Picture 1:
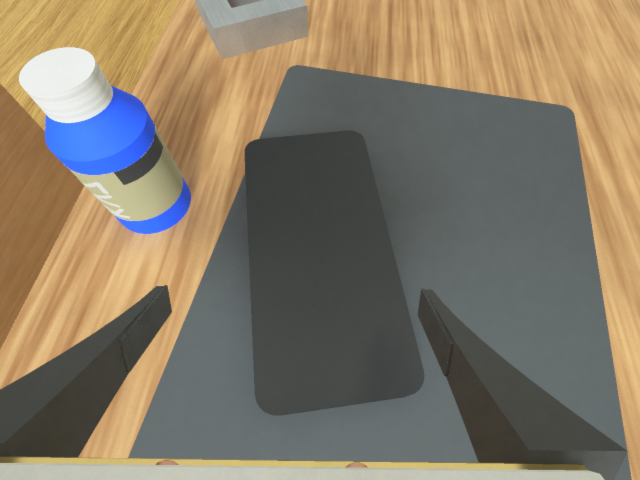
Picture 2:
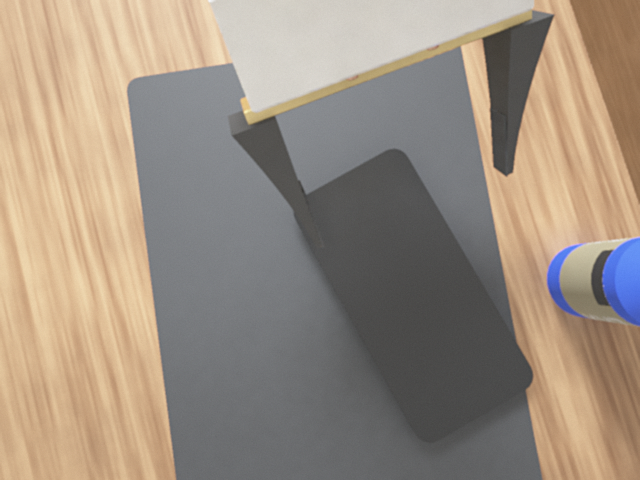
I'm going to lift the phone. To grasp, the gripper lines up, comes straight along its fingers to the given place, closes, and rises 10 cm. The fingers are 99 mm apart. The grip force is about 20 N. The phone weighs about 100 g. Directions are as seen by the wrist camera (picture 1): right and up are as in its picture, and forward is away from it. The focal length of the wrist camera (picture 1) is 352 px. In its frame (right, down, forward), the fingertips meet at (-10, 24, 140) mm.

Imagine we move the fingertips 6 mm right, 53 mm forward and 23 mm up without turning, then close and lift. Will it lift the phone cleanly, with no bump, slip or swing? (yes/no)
yes
